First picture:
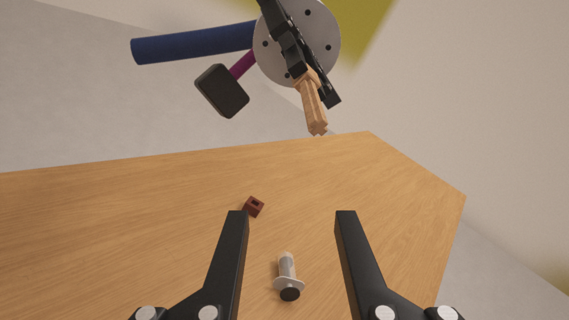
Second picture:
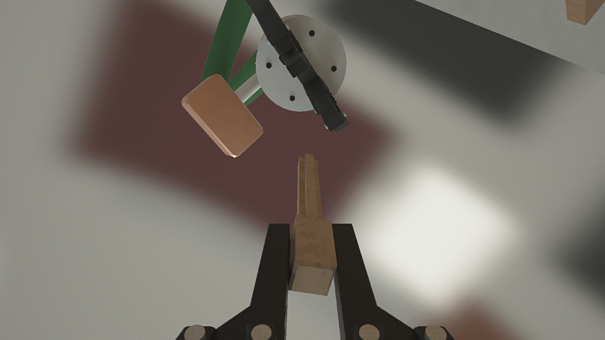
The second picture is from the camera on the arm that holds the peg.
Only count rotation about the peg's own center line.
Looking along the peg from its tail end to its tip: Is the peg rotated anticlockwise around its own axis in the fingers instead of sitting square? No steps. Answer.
No
